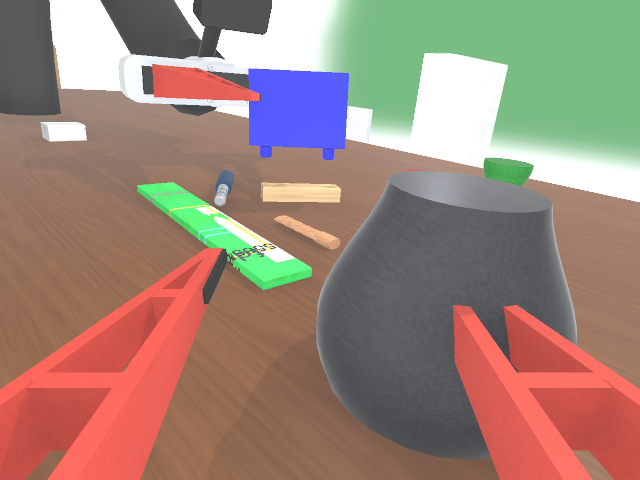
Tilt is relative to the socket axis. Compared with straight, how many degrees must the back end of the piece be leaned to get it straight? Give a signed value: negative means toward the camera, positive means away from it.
-7°
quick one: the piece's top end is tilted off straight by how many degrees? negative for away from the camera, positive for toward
-7°
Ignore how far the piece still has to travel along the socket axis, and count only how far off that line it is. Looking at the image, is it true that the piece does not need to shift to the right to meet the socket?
No
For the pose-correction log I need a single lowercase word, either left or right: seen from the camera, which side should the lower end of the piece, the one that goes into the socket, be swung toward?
left
